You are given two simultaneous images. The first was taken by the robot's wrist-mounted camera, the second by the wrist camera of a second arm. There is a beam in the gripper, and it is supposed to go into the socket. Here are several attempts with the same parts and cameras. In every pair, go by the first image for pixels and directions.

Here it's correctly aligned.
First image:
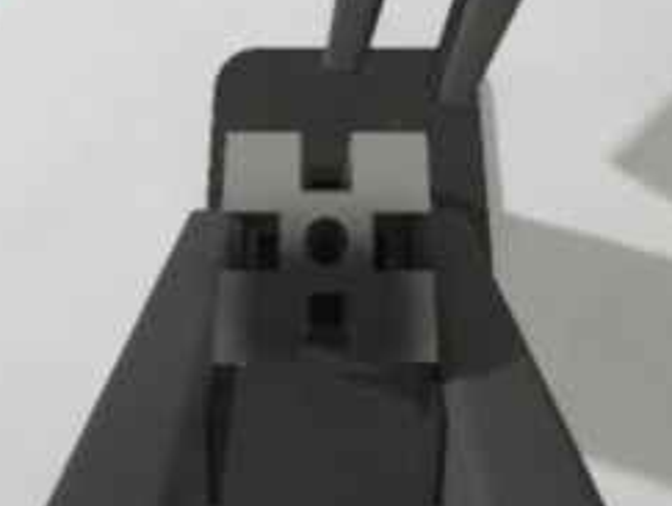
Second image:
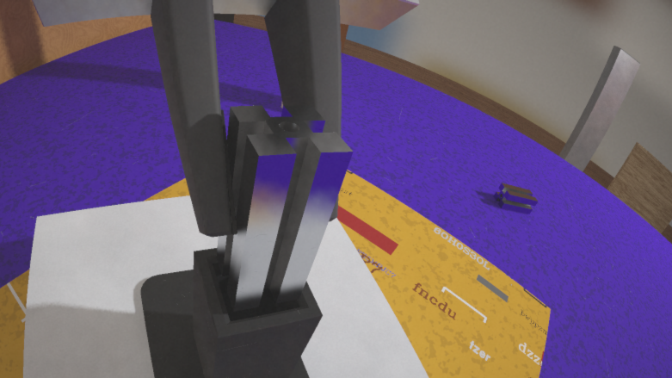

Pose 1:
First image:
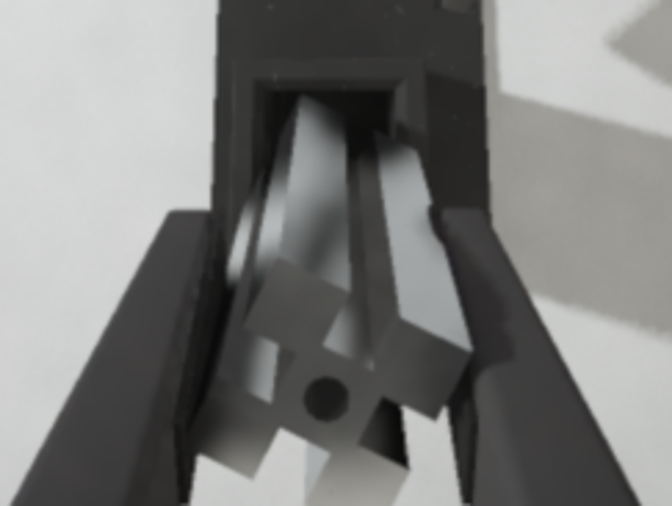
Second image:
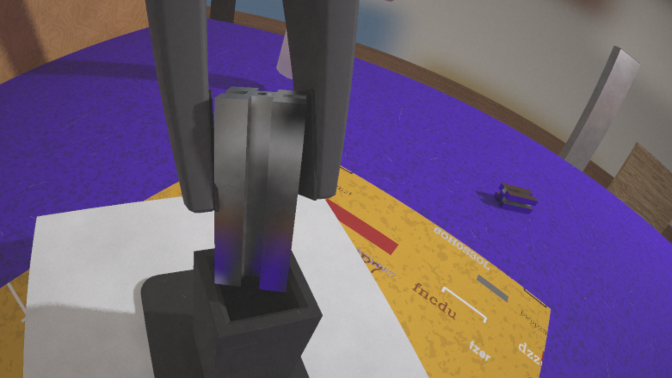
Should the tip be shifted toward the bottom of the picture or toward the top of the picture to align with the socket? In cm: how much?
0.3 cm up

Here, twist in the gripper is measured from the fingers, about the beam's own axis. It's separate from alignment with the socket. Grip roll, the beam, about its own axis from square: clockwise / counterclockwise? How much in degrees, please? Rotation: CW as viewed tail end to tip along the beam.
27 degrees clockwise

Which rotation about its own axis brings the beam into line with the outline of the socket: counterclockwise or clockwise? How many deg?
27 degrees counterclockwise

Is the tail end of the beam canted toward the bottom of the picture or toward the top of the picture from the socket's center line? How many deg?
15 degrees down

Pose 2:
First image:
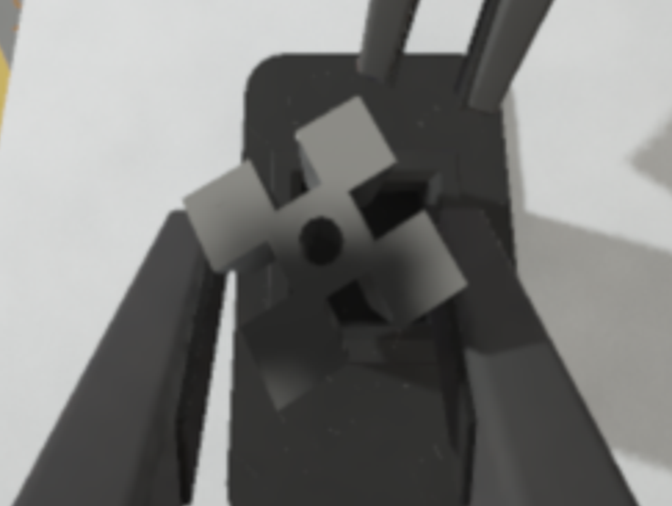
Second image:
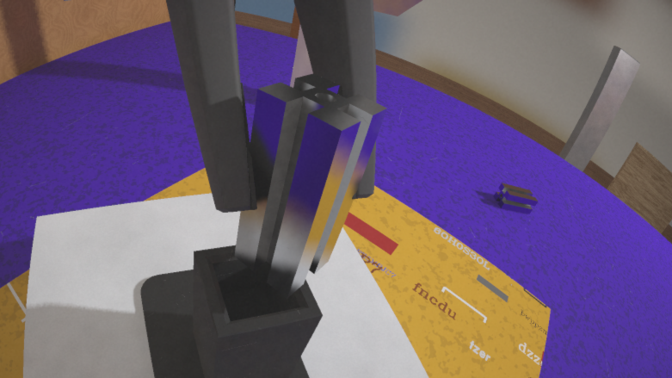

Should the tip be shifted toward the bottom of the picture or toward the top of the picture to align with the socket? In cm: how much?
0.0 cm

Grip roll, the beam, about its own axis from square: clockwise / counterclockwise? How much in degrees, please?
30 degrees counterclockwise

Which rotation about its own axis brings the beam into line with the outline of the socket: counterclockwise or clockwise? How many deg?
30 degrees clockwise

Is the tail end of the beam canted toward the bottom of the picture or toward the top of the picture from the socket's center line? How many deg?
0 degrees

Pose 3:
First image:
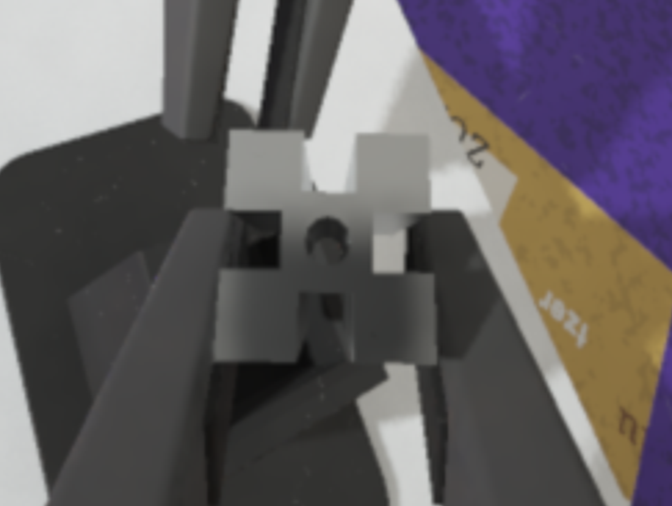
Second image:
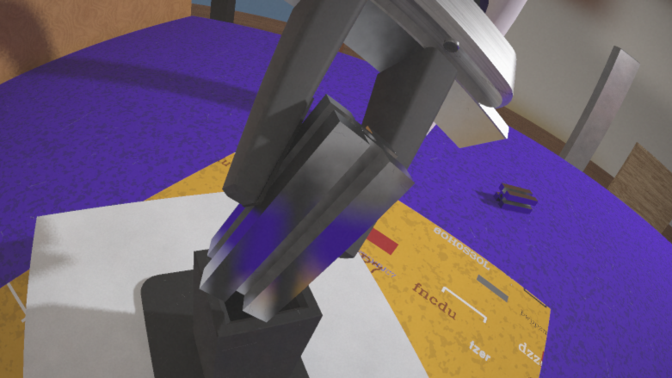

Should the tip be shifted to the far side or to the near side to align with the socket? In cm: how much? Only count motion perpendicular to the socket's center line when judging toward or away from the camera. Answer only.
0.8 cm to the near side

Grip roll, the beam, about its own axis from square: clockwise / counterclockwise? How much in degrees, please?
1 degree clockwise

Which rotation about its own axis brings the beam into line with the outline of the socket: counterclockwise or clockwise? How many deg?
24 degrees counterclockwise

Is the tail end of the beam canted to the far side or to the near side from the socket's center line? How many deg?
27 degrees to the near side
